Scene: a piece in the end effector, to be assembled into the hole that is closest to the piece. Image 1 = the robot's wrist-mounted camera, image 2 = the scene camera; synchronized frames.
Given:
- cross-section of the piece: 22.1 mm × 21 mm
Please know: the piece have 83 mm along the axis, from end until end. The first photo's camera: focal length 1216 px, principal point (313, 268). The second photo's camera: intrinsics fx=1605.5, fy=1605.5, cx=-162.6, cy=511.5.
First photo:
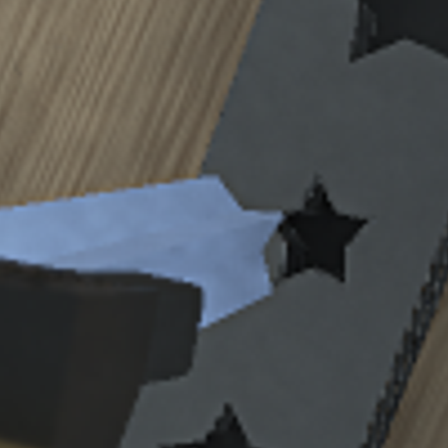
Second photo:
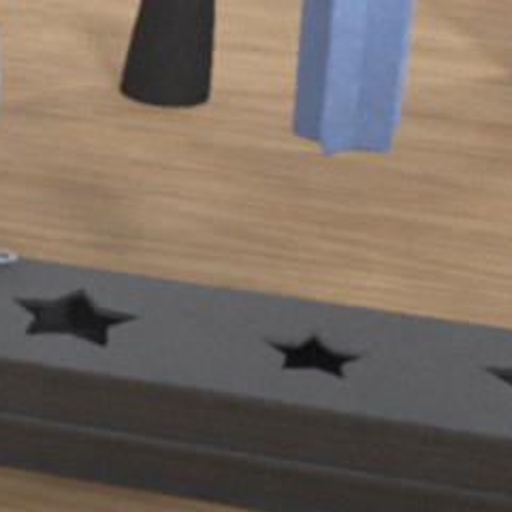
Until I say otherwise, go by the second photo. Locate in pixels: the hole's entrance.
(314, 353)

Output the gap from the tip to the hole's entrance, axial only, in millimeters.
50

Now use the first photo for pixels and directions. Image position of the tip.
(227, 242)

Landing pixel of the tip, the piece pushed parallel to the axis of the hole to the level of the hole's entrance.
(305, 247)

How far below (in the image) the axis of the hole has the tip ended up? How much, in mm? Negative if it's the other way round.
3

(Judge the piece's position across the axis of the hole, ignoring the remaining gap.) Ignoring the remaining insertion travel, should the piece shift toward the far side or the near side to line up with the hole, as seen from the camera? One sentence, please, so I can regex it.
It should shift toward the near side.

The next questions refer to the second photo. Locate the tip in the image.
(347, 139)

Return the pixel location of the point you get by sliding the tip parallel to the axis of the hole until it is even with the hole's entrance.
(301, 349)

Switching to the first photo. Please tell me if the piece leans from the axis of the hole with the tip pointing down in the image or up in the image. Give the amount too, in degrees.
7° up

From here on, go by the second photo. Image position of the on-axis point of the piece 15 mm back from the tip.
(354, 69)

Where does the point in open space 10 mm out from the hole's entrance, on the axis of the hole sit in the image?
(323, 313)

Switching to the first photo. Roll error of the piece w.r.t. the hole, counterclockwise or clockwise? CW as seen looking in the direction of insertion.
counterclockwise

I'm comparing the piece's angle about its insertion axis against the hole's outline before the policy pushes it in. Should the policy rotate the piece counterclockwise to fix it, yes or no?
No.

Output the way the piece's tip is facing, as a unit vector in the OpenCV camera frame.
[0.26, -0.13, 0.96]

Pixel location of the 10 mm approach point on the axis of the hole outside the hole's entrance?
(302, 234)

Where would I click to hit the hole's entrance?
(315, 236)

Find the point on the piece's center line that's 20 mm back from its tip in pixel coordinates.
(185, 256)
